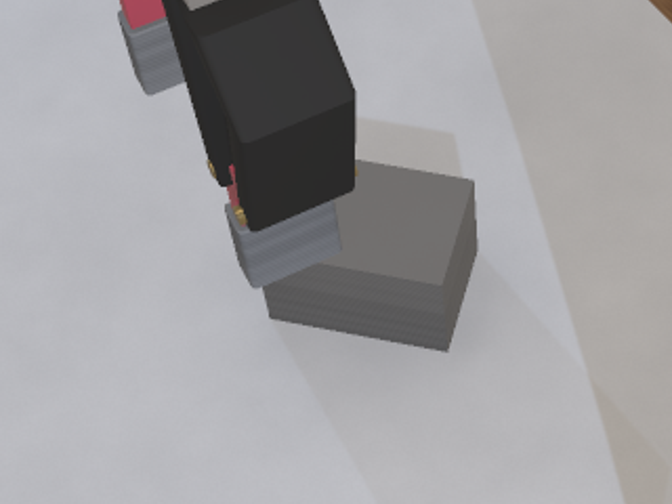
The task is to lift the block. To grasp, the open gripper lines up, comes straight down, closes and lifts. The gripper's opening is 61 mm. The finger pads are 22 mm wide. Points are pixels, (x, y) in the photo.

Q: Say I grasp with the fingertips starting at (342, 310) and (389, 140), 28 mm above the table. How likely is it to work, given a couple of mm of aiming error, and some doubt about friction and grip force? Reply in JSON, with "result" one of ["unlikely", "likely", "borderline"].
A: {"result": "likely"}
